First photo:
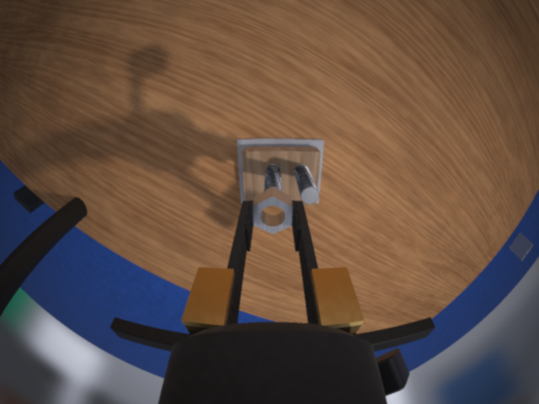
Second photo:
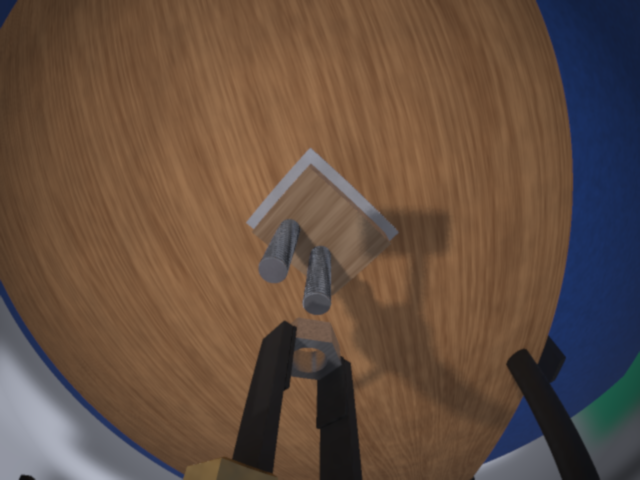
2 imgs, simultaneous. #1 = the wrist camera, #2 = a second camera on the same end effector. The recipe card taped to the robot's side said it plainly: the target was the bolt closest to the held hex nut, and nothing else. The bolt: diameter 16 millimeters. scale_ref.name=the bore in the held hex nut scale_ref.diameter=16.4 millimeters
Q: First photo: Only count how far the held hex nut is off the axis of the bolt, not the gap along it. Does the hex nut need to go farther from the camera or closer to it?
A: Farther from the camera, by 4 mm.
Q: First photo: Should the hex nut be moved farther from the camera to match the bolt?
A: Yes
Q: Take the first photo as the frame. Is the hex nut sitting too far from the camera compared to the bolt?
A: No
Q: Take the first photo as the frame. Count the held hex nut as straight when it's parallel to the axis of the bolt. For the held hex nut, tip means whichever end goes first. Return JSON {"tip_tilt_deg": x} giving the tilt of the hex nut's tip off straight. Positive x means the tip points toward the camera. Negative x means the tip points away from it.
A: {"tip_tilt_deg": 4}
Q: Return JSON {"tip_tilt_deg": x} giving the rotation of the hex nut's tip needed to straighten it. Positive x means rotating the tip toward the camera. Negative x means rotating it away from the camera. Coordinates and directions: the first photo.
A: {"tip_tilt_deg": -4}
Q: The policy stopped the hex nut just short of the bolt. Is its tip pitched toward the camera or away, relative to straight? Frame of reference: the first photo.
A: Its tip is pitched toward the camera.
